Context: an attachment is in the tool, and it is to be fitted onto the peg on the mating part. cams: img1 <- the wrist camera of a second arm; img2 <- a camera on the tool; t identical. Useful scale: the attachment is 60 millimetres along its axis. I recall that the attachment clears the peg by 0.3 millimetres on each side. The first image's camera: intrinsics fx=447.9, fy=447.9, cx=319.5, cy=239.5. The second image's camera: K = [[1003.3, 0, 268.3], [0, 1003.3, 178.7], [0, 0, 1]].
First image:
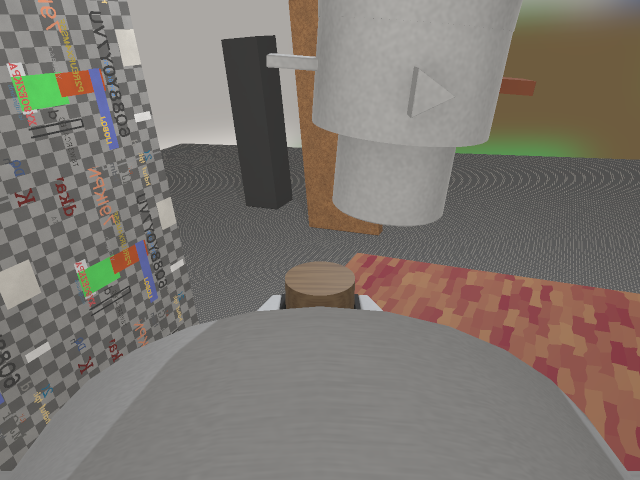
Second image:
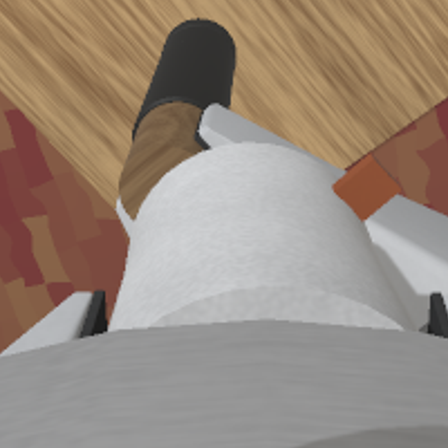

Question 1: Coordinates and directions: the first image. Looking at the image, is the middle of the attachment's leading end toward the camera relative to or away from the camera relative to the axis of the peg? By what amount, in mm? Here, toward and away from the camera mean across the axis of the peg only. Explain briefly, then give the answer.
The first image: leading end at [386, 205], peg at [320, 277]
The second image: leading end at [244, 213], peg at [166, 190]
Let g be the gap along the axis, d the offset away from the first image's camera, and s the offset to the right in the first image
s ≈ 13.6 mm
In the first image it looks 14.1 mm out along the axis: 0.88 g + 0.48 d - 0.04 s = 14.1
In the second image it looks 12.0 mm across the axis (right is positive): -0.79 d + 0.61 s = 12.0
Solving: g = 19.2 mm, d = -4.7 mm
Answer: toward, 4.7 mm

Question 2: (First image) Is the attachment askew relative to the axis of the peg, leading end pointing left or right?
left

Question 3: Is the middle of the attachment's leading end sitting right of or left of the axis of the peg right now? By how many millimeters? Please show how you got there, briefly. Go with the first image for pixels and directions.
Leading end at [386, 205], peg at [320, 277]
Gap along the axis ≈ 19.2 mm
Pushed straight on, it lands at [381, 290]
Its miss has a component of 61.7 px right
Scale that way ≈ 4.54 px/mm
Offset = 61.7 / 4.54 = 13.6 mm
Answer: right, 13.6 mm

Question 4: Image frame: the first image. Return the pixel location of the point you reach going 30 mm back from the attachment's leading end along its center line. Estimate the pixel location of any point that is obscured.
[410, 39]

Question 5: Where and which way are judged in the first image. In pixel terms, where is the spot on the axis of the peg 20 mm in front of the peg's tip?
[320, 192]

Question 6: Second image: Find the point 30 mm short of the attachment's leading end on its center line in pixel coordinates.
[254, 306]

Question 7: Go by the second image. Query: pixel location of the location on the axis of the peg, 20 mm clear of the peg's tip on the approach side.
[153, 243]

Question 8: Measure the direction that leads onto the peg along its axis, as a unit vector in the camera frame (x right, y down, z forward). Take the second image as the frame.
[0.00, -0.38, 0.93]

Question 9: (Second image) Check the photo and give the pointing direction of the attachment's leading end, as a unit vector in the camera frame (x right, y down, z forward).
[-0.06, -0.34, 0.94]

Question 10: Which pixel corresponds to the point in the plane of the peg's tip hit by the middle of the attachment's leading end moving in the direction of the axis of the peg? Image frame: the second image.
[247, 165]
